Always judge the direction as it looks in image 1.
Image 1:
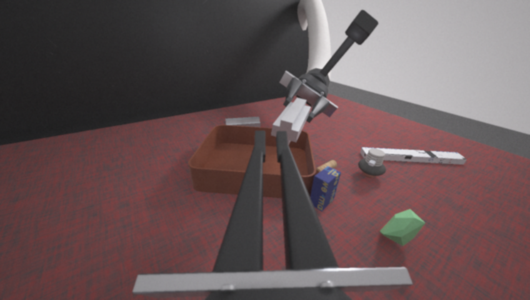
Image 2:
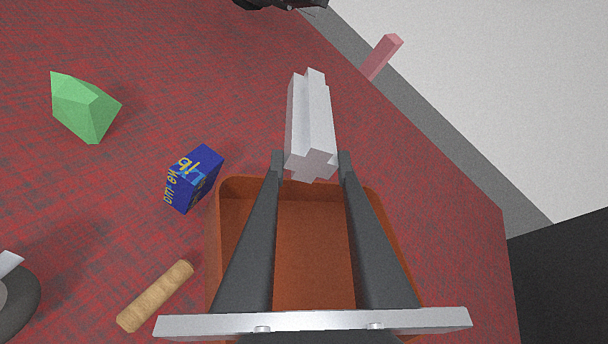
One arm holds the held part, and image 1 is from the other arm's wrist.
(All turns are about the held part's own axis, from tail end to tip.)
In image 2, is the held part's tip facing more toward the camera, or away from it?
away
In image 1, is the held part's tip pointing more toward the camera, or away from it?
toward
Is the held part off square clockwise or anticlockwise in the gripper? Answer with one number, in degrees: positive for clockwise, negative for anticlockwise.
-22
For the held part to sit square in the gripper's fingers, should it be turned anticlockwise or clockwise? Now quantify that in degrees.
clockwise, 22°
